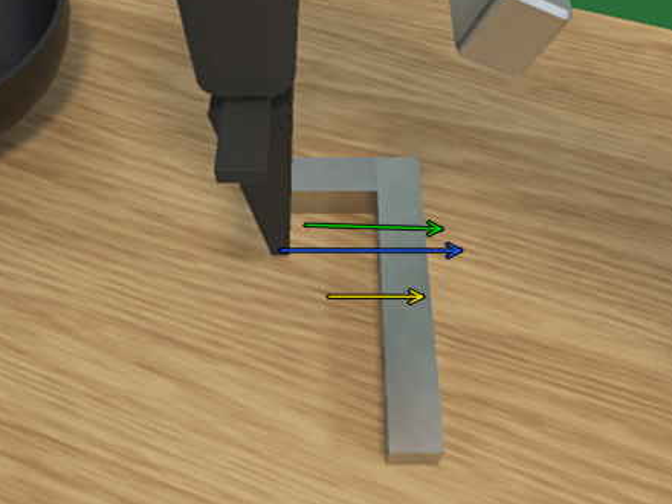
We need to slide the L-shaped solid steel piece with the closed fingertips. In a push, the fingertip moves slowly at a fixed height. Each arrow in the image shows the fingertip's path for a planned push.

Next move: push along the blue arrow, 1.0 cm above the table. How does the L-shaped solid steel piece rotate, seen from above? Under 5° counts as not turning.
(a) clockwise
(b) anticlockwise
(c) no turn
a
